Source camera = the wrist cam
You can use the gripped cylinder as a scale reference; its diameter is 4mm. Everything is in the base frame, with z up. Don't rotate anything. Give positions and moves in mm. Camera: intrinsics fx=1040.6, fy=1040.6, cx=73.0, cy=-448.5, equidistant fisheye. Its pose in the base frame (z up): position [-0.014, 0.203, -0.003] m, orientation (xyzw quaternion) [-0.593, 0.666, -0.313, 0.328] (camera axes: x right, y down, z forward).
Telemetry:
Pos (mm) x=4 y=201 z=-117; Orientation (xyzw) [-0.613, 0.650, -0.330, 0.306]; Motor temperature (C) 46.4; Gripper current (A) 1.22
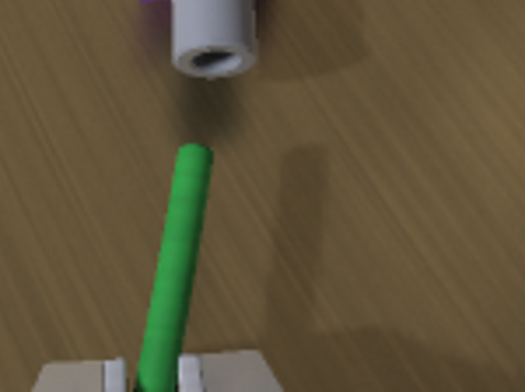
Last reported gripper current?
1.22 A
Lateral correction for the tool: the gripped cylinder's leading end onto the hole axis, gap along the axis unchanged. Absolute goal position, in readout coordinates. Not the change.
x=4 y=199 z=-118
